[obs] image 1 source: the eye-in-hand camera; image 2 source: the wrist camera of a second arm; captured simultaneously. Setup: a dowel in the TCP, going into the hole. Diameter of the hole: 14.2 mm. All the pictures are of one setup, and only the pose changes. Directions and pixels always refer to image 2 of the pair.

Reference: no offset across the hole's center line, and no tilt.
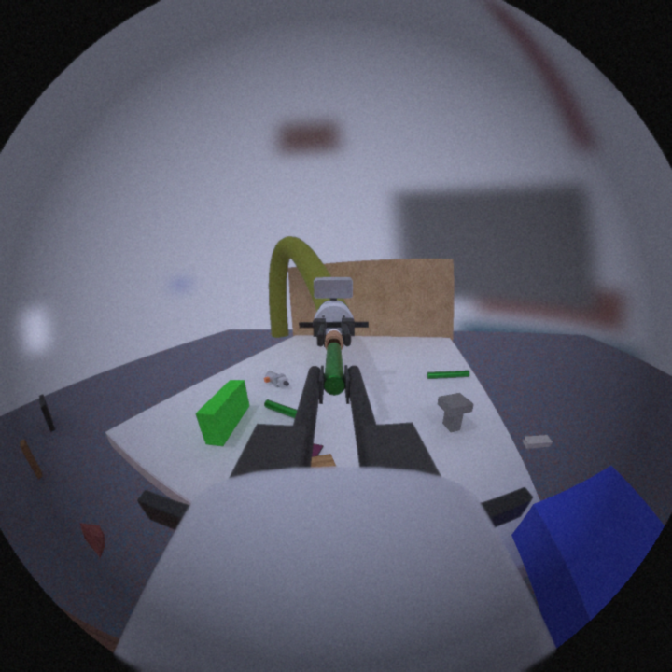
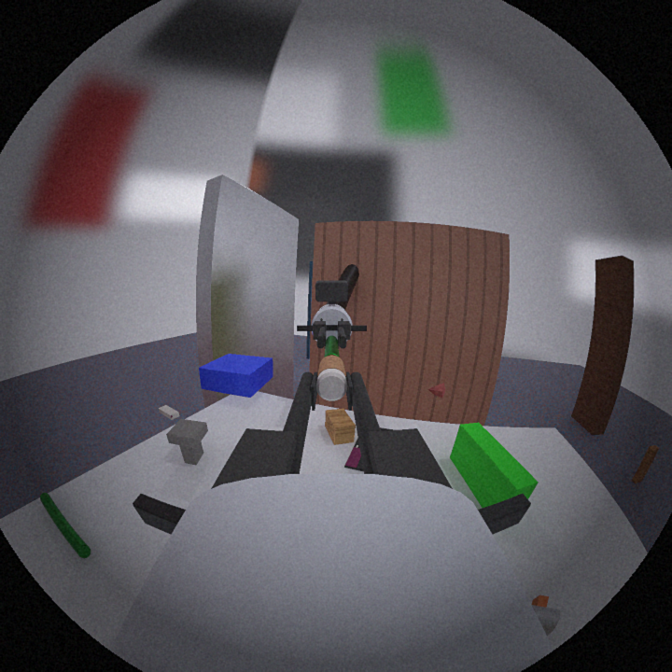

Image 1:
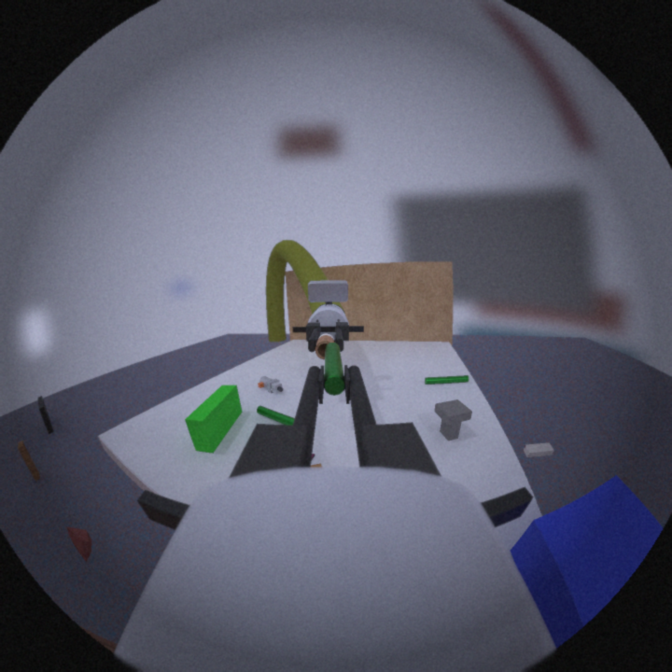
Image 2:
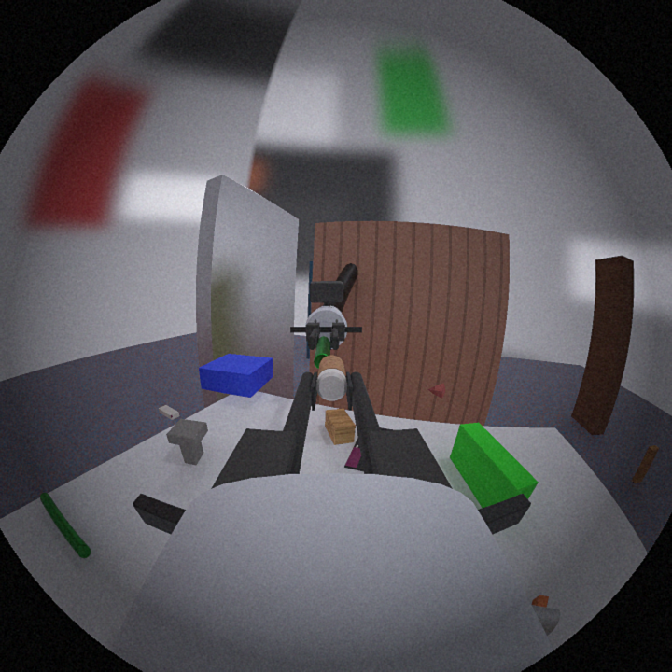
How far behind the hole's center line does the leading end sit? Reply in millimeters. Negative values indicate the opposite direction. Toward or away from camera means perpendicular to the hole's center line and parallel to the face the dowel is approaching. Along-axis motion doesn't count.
-2.2
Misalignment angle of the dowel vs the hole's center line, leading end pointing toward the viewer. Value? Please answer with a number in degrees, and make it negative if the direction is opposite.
+1
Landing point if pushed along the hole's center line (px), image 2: (321, 363)
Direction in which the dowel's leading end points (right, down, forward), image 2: [0.02, 0.18, -0.98]

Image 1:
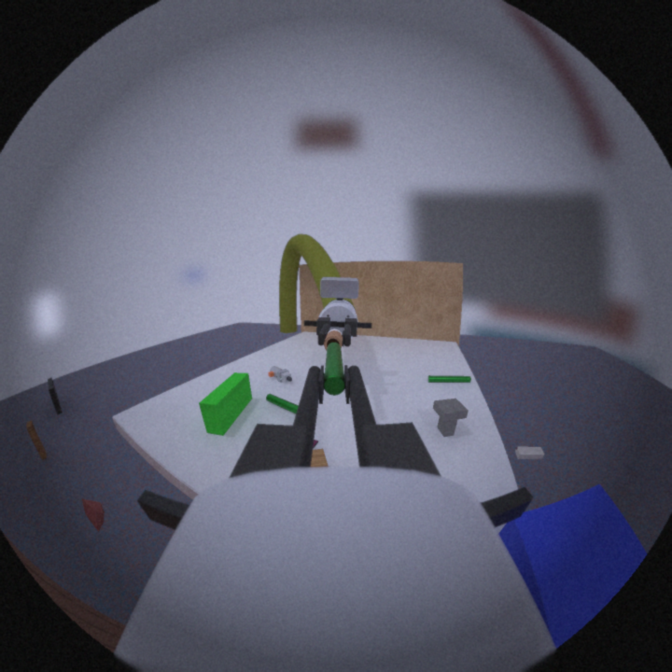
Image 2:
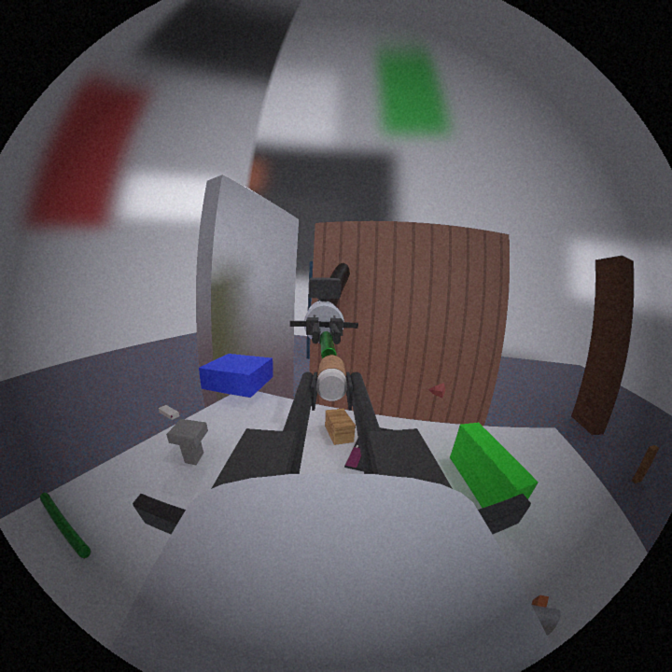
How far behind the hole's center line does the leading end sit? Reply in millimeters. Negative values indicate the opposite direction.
-2.5
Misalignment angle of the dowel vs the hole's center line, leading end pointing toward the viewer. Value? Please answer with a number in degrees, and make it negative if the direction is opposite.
-1
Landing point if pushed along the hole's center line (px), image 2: (328, 364)
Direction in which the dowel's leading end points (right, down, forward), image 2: [0.05, 0.21, -0.98]

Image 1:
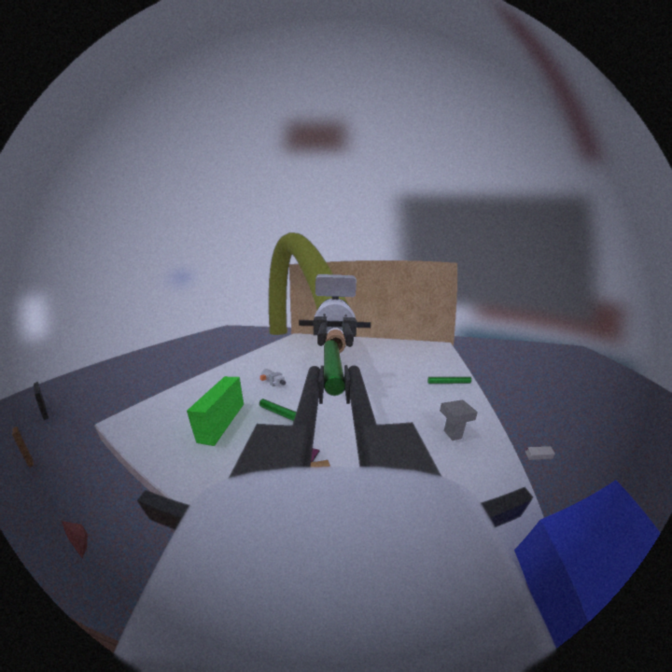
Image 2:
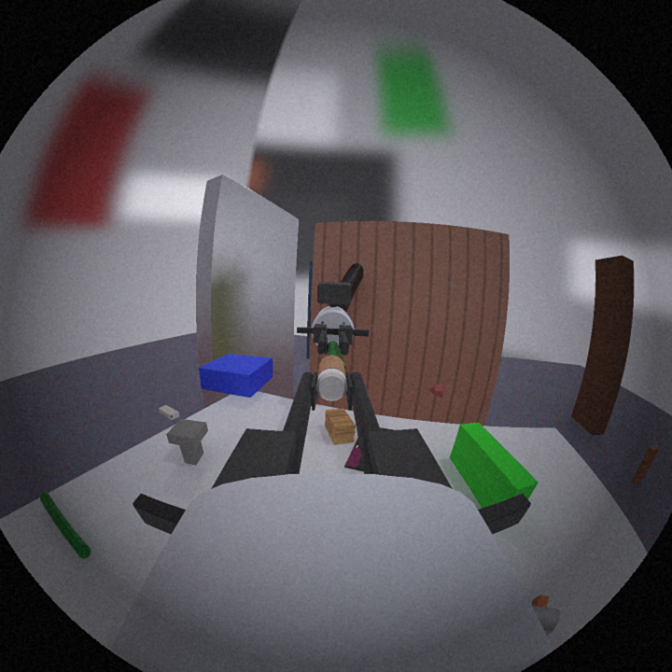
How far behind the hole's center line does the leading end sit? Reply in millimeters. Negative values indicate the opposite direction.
+1.6
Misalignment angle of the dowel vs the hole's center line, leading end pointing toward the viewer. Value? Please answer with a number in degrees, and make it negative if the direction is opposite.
+2
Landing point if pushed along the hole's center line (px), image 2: (337, 368)
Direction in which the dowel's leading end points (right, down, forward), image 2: [0.04, 0.16, -0.99]
